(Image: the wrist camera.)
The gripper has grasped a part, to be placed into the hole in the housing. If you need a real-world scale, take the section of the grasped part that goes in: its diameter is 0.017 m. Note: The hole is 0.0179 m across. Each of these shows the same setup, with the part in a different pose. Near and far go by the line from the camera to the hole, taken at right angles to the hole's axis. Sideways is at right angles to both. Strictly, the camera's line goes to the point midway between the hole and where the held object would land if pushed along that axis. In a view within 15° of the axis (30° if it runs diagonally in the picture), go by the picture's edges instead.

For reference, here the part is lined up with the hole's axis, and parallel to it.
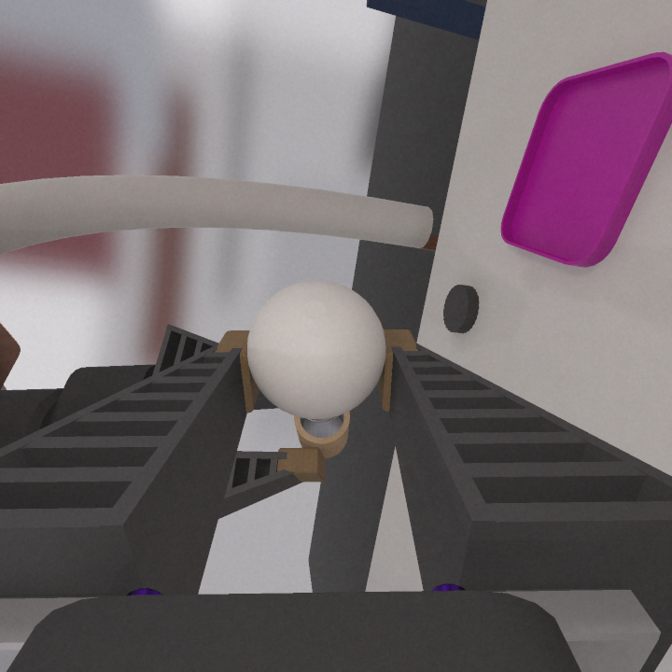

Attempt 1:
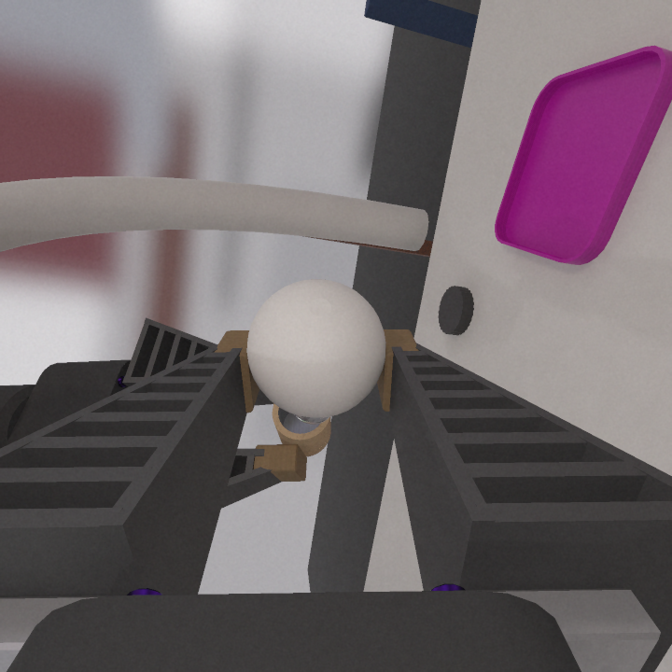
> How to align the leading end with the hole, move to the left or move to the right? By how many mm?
4.8 mm left

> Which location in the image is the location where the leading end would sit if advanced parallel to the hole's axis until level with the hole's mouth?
(314, 411)

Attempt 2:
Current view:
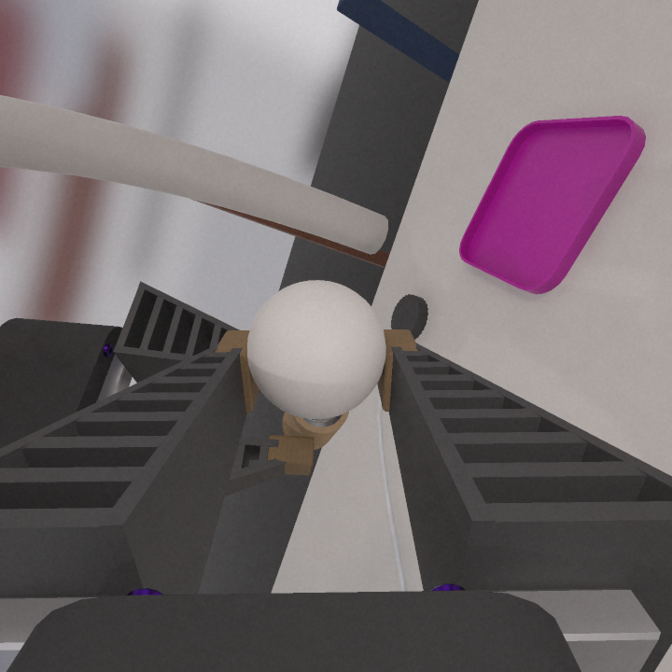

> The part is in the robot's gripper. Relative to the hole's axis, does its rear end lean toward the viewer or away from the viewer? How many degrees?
7 degrees toward

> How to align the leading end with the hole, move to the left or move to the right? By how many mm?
0.3 mm right

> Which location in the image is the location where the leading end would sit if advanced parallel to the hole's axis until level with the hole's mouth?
(319, 403)

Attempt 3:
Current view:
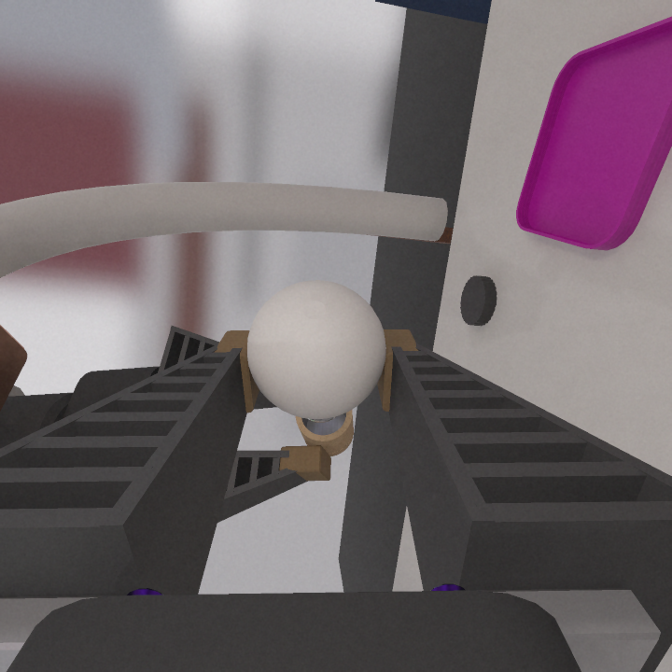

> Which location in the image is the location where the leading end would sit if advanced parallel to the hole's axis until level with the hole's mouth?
(323, 412)
